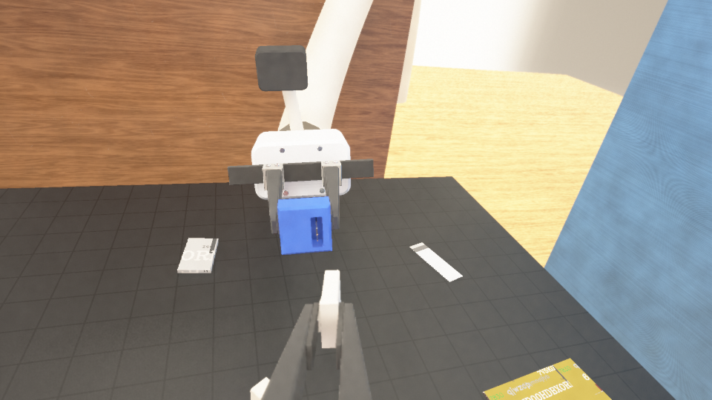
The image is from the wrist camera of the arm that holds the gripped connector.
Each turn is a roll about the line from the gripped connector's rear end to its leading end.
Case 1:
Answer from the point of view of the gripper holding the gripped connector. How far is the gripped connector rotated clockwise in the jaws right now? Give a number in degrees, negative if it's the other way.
0
